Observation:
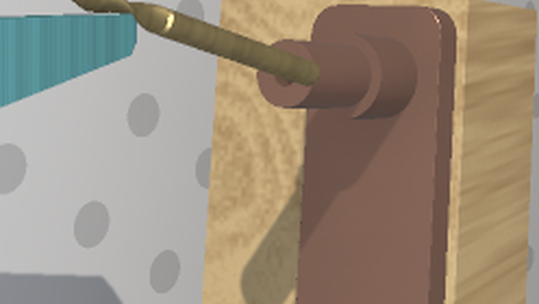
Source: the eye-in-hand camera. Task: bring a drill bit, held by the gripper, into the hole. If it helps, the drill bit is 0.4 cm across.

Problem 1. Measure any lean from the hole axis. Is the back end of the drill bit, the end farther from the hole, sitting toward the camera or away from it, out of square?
Away from it
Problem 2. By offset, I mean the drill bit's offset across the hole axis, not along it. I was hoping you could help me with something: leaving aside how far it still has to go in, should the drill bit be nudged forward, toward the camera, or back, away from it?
back
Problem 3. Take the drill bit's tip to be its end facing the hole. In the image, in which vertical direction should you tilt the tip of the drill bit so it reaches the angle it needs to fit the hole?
Up
